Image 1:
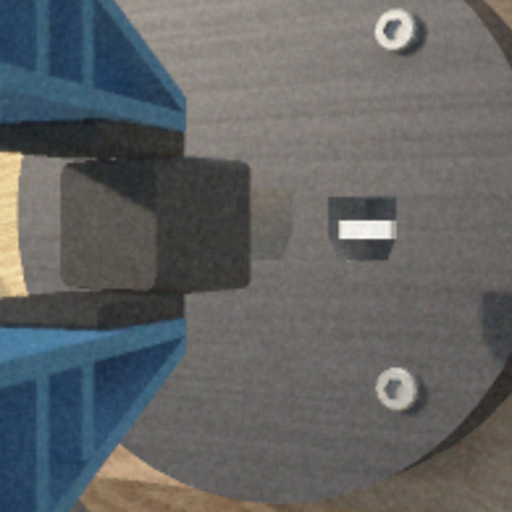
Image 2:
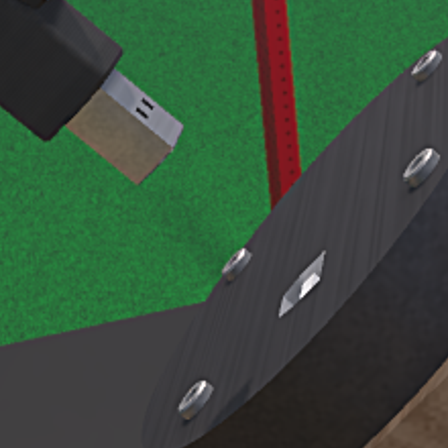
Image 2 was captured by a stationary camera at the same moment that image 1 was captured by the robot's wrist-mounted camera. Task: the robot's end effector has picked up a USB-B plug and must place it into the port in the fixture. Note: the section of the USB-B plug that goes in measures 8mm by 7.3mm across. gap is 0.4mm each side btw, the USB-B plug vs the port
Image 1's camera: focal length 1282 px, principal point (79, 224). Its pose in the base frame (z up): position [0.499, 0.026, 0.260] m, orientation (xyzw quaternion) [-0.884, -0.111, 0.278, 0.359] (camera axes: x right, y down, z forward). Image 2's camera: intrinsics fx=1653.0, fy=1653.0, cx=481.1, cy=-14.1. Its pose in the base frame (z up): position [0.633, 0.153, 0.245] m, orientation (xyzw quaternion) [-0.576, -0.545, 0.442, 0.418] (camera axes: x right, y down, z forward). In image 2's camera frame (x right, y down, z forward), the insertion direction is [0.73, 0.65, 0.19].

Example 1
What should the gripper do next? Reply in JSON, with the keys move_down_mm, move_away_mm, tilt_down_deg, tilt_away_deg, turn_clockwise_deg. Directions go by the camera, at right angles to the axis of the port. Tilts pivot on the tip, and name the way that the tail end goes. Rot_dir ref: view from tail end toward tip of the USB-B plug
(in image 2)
{"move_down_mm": 1.2, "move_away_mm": -1.3, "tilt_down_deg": 0, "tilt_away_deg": 0, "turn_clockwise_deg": 0}
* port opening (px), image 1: (362, 229)
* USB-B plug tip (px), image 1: (259, 224)
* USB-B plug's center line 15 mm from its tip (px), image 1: (188, 224)
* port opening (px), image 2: (301, 285)
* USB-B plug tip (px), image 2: (161, 157)
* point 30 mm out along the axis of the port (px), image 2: (120, 136)
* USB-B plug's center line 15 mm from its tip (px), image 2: (68, 81)
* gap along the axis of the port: 24.2 mm
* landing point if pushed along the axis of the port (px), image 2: (305, 277)
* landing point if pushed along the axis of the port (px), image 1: (349, 224)
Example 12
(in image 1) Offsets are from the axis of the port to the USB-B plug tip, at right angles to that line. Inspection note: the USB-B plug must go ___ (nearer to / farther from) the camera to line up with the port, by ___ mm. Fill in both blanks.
Nearer to, 1.7 mm
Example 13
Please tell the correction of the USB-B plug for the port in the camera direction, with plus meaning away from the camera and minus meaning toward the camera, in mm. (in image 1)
-1.7 mm
